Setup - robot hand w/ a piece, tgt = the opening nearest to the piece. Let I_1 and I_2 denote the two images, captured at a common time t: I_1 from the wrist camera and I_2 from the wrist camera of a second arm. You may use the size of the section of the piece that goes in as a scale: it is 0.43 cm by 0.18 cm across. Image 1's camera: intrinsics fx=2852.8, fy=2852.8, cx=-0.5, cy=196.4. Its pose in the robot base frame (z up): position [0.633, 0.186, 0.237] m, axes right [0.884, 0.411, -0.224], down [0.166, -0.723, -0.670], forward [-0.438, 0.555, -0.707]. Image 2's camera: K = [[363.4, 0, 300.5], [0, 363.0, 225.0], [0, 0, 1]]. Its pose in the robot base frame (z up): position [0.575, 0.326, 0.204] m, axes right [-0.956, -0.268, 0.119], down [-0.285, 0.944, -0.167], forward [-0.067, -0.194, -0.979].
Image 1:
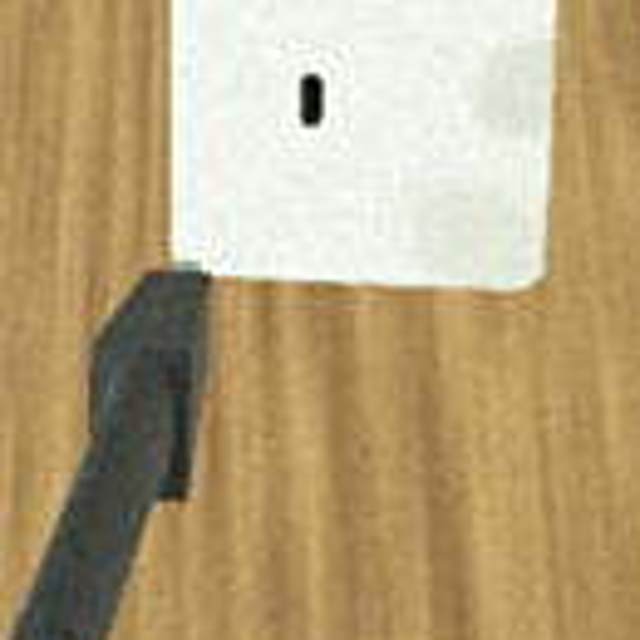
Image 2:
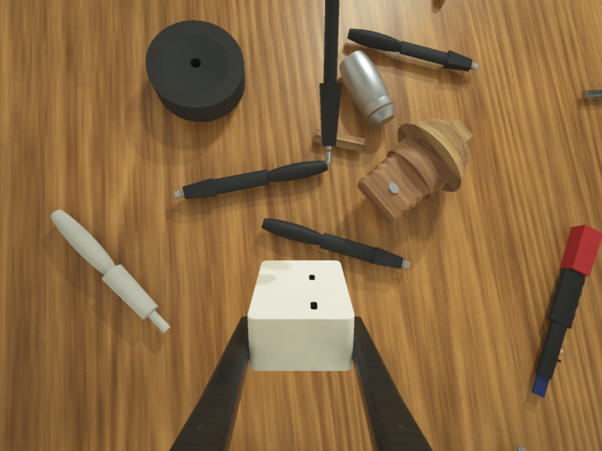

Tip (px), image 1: (189, 288)
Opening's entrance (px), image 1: (311, 100)
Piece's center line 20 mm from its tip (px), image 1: (142, 416)
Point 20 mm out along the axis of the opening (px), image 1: (284, 199)
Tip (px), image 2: (328, 161)
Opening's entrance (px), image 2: (311, 277)
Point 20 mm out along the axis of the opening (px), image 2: (312, 217)
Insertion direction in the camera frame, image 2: [0.00, 0.96, 0.28]
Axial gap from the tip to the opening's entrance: 37.1 mm
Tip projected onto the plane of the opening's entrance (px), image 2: (325, 278)
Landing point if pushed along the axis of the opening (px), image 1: (253, 90)
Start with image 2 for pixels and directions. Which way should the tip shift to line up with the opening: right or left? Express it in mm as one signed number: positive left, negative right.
4.4
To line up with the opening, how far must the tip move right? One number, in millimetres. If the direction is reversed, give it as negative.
-4.4
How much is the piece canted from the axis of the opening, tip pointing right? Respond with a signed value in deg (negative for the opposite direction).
0
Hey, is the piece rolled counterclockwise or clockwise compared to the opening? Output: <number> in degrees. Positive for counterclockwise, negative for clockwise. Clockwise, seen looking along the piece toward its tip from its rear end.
-1
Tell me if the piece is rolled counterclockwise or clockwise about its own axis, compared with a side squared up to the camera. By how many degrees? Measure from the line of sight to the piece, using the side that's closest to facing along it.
Unclear from this view: probably between 9° clockwise and 23° counterclockwise. I'd look again from closer, or from another side.
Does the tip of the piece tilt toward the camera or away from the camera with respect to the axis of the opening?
Away
